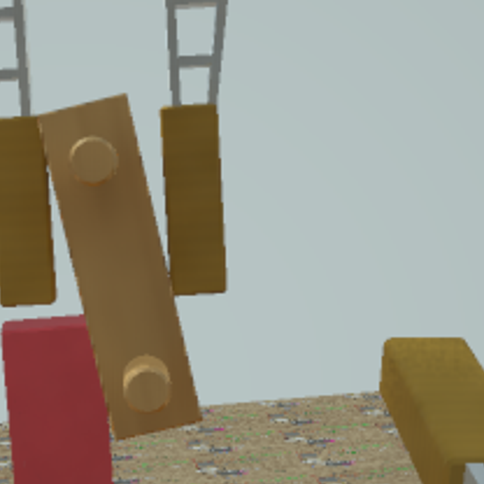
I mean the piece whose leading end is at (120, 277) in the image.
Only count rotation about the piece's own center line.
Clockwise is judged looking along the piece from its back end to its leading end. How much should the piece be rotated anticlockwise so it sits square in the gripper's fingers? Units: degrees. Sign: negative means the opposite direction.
10

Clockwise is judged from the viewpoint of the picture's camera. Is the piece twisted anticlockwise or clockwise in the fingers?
Anticlockwise

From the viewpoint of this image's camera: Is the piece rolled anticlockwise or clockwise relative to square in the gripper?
Anticlockwise
